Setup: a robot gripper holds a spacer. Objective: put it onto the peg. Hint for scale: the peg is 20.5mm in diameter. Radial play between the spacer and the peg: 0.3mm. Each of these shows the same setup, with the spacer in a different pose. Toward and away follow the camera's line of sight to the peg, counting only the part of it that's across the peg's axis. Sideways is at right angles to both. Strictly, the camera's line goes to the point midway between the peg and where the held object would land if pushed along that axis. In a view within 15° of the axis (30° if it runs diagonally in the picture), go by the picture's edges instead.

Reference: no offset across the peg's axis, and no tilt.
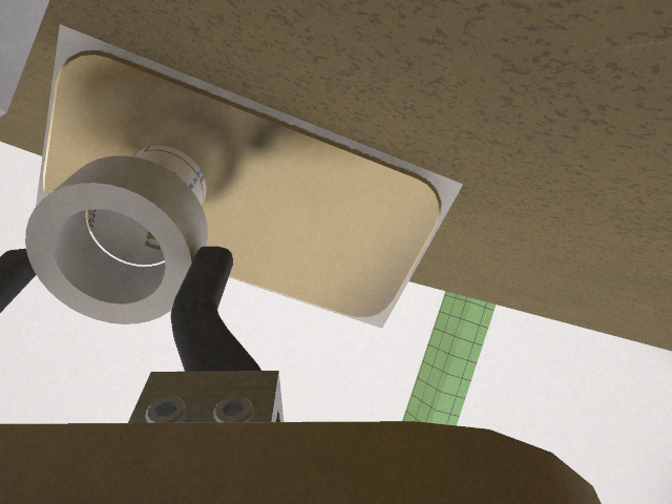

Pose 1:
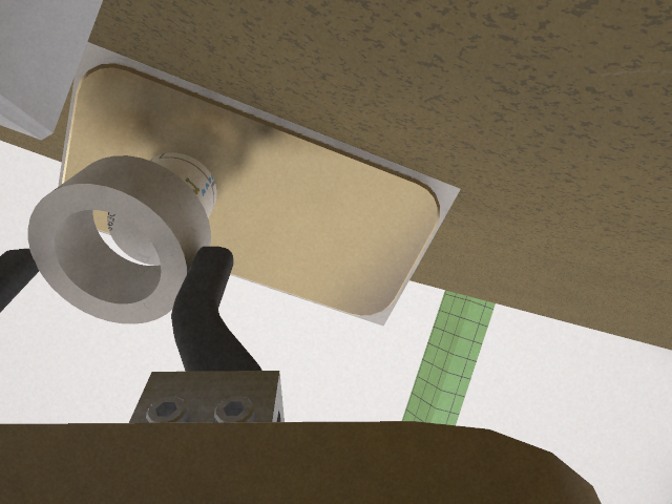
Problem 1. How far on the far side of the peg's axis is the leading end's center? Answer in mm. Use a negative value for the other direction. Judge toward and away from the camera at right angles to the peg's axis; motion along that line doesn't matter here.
-3

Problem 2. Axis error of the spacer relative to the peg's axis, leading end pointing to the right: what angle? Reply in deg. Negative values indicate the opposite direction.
4

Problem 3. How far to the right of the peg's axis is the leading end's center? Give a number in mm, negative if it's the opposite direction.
-3

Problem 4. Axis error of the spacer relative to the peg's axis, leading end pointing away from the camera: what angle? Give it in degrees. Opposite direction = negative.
-5

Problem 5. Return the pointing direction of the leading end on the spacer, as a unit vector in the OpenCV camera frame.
[0.12, -0.51, 0.85]

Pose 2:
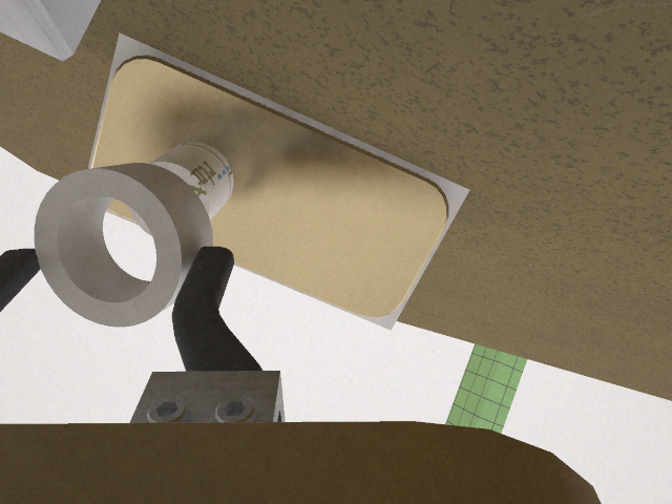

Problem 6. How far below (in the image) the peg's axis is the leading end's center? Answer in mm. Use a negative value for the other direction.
3

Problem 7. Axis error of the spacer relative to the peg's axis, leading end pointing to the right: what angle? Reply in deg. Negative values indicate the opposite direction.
6

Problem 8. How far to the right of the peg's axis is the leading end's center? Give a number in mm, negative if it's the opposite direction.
0

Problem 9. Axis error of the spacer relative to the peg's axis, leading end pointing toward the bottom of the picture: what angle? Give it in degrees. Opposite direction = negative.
9

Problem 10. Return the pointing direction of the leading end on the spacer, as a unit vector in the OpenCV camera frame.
[0.19, -0.24, 0.95]

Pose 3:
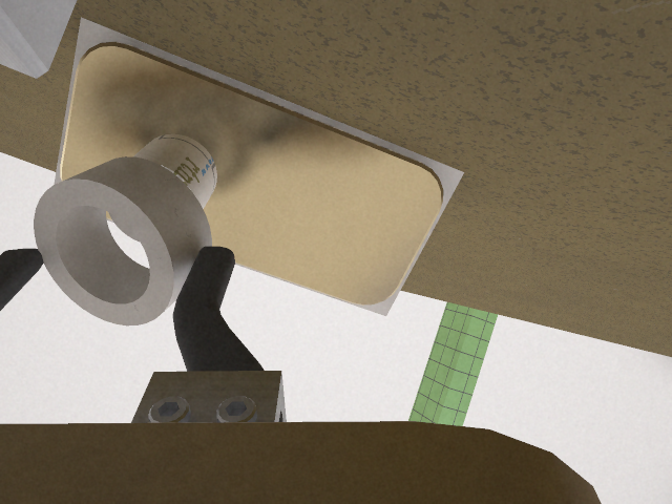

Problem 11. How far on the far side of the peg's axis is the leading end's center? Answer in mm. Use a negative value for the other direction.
1

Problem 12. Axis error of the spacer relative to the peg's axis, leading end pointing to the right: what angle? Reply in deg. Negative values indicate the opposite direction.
13

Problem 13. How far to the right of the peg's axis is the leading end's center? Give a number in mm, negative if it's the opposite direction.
2

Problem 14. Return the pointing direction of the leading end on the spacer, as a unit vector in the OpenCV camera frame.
[0.30, -0.43, 0.85]

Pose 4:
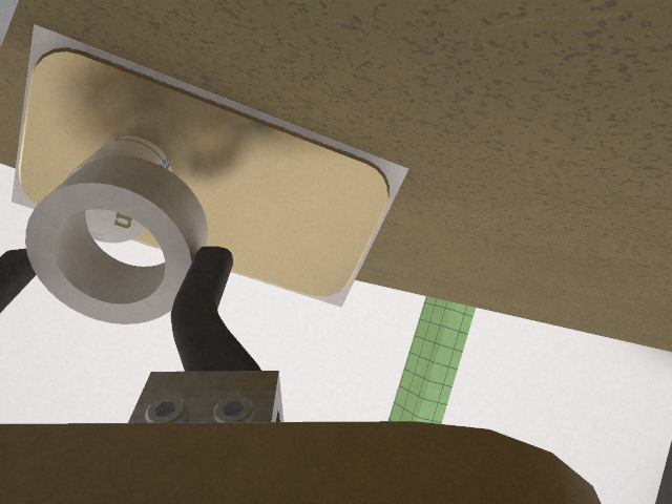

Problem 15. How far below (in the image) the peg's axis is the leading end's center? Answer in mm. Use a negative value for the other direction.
0

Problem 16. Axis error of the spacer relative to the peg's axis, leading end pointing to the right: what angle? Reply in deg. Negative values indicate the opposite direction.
2

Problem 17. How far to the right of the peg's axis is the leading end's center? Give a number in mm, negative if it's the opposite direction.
11

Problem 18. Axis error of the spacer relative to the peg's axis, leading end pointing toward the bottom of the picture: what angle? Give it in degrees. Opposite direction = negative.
-1

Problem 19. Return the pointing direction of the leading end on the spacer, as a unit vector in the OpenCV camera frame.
[0.01, -0.49, 0.87]

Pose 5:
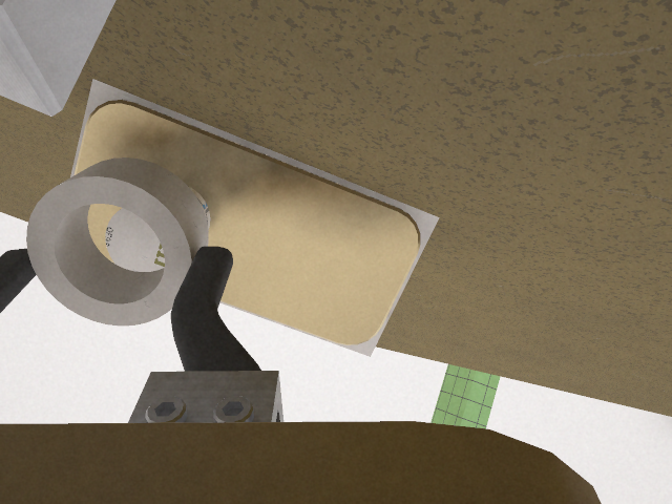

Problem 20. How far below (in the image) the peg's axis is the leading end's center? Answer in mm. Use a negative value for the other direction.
-8

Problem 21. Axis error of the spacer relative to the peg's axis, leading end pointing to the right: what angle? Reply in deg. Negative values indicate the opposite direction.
0

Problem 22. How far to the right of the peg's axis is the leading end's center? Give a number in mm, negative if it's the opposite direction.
3

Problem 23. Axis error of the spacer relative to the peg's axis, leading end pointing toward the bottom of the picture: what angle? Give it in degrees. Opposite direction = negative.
-3

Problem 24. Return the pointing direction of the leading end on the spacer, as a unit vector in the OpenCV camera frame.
[0.01, -0.40, 0.92]

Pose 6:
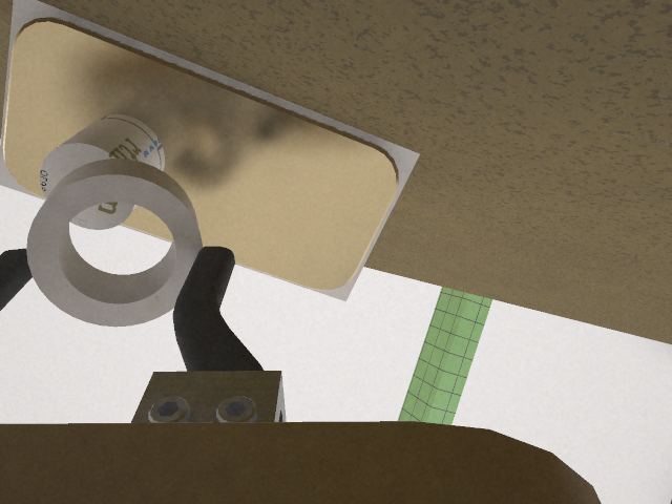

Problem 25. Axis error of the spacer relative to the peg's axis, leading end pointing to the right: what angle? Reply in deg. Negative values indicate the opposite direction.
-7

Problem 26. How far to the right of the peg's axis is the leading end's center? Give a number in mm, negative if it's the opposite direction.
11

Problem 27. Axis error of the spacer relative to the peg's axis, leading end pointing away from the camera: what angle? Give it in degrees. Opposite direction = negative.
18

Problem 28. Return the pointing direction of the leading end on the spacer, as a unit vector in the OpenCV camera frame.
[-0.30, -0.36, 0.88]
